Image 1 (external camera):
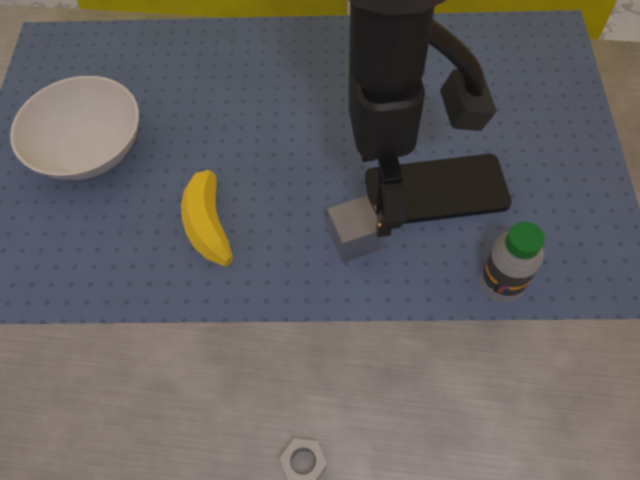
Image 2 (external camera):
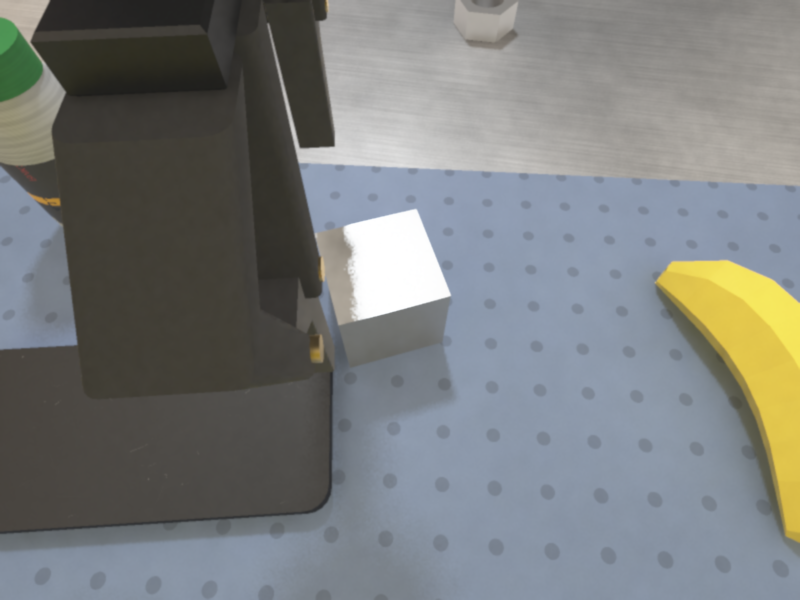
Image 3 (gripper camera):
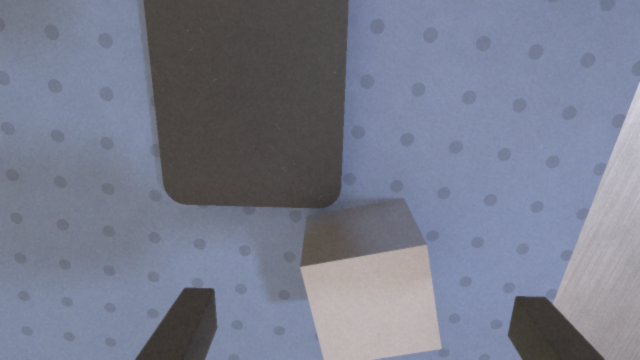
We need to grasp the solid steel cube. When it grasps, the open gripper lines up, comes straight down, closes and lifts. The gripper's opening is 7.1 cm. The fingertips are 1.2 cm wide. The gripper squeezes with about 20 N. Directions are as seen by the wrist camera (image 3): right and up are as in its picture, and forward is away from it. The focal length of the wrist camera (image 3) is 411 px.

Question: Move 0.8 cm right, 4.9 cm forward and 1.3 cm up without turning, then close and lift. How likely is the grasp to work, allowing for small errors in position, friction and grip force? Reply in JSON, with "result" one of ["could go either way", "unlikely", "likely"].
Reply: {"result": "likely"}

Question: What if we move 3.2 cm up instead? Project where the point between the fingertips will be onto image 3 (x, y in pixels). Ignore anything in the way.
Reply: [363, 178]

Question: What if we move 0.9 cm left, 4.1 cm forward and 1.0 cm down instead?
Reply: [325, 303]

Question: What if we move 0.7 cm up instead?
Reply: [363, 282]

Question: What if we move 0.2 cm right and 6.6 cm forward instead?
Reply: [351, 259]

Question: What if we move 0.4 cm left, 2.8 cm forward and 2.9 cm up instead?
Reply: [341, 190]
